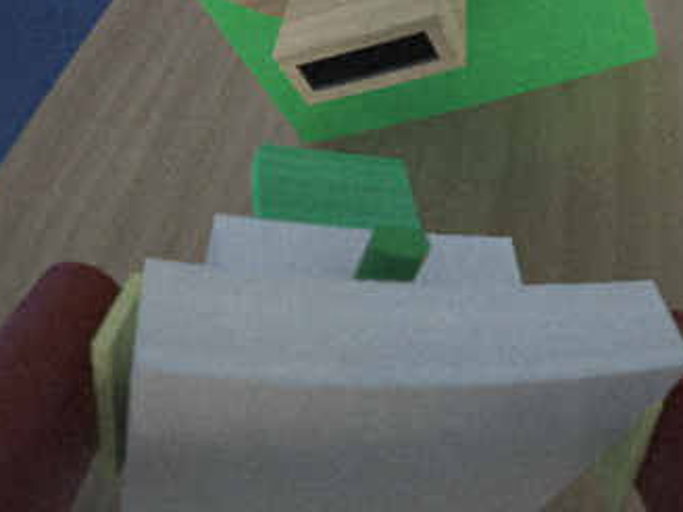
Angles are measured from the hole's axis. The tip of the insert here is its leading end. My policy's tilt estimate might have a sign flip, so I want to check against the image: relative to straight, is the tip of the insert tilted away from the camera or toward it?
The tip is tilted away from the camera.

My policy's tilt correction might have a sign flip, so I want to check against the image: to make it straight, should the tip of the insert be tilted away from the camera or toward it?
The tip should be tilted toward the camera.

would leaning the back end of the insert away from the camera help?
yes

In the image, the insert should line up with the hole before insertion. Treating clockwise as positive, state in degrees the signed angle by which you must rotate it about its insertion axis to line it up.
-41°

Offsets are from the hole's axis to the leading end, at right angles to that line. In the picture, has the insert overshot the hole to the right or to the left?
It has overshot to the left.

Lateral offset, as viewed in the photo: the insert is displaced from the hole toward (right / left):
Left

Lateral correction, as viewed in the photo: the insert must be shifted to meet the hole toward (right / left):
Right

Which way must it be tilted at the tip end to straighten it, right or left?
right

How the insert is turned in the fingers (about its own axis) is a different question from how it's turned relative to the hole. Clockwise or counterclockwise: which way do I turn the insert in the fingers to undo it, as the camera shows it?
counterclockwise
